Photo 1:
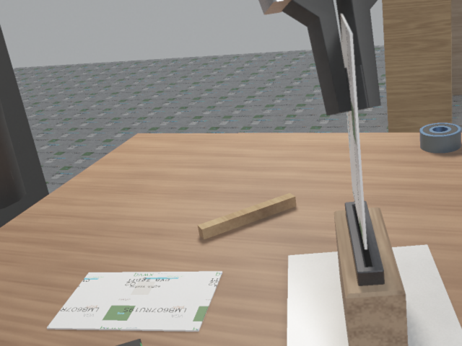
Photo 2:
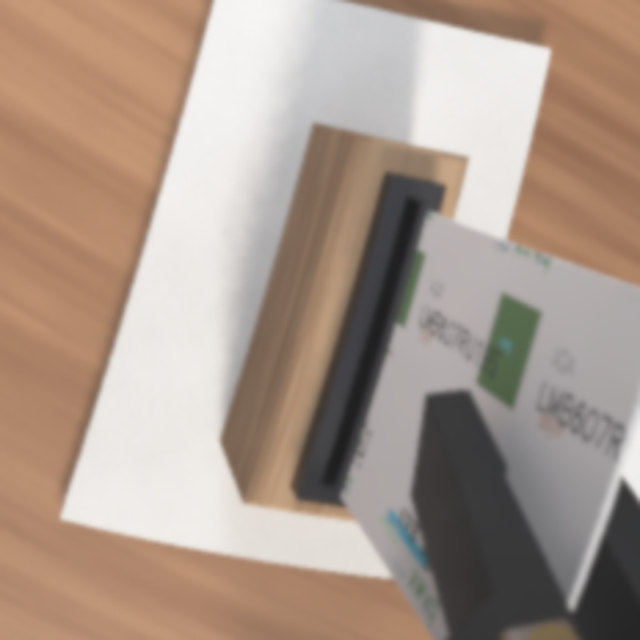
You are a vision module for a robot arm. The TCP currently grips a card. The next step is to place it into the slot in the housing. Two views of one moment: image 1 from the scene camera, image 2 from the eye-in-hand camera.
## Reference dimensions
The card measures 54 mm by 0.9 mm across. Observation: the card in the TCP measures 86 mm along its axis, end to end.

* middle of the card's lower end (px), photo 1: (359, 218)
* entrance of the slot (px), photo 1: (362, 232)
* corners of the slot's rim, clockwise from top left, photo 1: (353, 204), (358, 204), (372, 265), (366, 266)
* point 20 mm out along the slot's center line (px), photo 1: (359, 191)
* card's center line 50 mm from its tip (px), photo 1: (351, 109)
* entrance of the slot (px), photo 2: (373, 347)
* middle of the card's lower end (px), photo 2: (388, 358)
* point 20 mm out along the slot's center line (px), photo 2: (404, 375)
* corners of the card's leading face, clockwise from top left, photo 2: (425, 218), (430, 219), (347, 490), (342, 489)
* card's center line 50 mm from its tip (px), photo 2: (484, 444)
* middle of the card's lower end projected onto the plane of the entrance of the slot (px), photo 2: (377, 349)
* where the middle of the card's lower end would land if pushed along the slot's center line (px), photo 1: (360, 232)
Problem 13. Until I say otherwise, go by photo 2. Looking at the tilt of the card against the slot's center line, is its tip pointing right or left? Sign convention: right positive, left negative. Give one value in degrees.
0
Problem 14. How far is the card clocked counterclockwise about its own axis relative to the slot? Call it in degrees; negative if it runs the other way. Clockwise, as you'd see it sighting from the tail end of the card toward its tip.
0
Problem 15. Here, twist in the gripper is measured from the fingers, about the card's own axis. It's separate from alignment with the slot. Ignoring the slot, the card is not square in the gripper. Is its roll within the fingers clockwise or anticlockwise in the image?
Clockwise
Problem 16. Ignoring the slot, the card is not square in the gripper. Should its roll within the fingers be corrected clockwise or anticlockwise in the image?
Anticlockwise
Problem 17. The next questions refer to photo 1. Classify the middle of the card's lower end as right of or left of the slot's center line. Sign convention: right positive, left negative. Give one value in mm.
-0.8
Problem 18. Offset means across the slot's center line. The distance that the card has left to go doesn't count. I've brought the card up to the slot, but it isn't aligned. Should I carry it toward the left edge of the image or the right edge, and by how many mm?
The right edge, 0.8 mm
